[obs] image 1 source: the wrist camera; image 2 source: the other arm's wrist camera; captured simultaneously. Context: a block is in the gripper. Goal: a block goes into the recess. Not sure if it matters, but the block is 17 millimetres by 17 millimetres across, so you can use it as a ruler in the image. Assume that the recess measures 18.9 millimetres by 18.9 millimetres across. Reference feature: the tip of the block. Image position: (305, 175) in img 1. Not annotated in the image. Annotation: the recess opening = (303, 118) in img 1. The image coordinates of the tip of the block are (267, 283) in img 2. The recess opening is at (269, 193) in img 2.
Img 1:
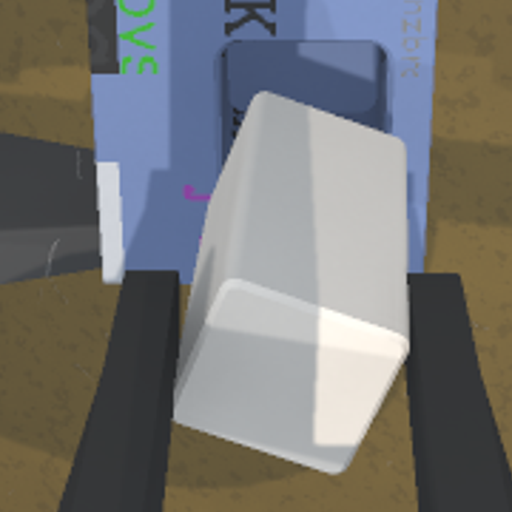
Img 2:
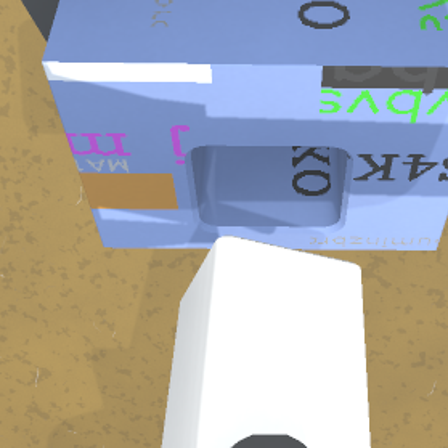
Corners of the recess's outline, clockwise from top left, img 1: (219, 44), (389, 45), (383, 189), (222, 188)
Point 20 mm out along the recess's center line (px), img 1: (304, 218)
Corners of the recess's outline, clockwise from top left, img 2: (188, 148), (349, 150), (339, 231), (200, 230)
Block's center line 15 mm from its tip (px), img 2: (262, 415)
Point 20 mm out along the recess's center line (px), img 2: (265, 349)
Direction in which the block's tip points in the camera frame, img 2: [0.01, -0.70, 0.71]
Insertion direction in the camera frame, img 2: [0.00, -0.74, 0.67]
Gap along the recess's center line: 12.1 mm
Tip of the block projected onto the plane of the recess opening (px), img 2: (269, 194)
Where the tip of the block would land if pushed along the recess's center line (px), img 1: (304, 118)
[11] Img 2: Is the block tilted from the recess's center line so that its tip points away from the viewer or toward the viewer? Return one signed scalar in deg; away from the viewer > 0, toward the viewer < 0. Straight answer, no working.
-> 3
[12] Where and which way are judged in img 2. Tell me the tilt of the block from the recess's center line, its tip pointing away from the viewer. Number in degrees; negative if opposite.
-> 3
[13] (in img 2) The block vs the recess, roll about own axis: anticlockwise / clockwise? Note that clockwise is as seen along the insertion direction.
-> Clockwise
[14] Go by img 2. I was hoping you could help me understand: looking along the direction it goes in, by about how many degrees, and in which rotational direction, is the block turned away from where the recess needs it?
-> 20° clockwise
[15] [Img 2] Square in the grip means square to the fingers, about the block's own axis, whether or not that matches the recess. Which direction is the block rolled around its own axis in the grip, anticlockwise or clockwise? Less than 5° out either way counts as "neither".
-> Clockwise
